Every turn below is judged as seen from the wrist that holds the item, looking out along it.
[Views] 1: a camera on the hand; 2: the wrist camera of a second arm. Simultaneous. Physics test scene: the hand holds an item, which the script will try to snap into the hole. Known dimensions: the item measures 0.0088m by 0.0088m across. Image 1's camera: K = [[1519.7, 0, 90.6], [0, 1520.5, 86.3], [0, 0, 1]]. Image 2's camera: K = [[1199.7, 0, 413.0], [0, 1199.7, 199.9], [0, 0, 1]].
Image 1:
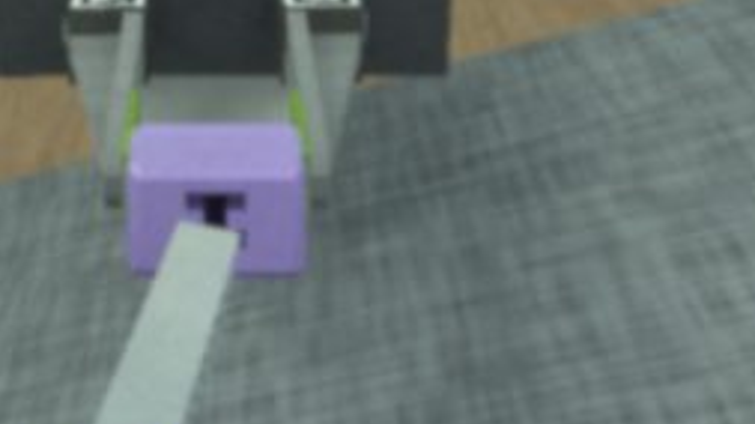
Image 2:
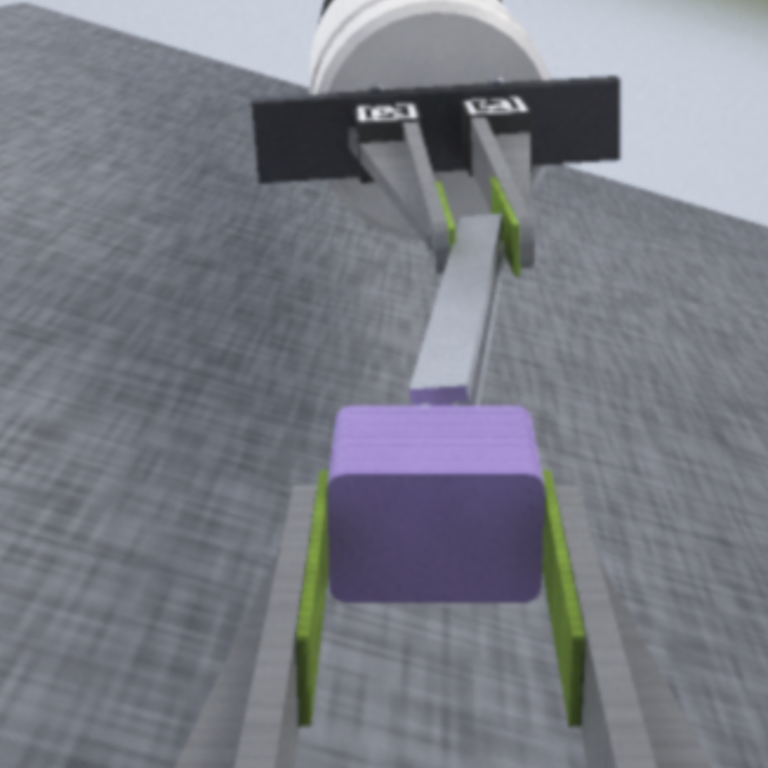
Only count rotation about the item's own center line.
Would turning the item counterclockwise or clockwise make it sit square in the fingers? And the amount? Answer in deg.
counterclockwise, 6°
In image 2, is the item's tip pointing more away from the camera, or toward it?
toward
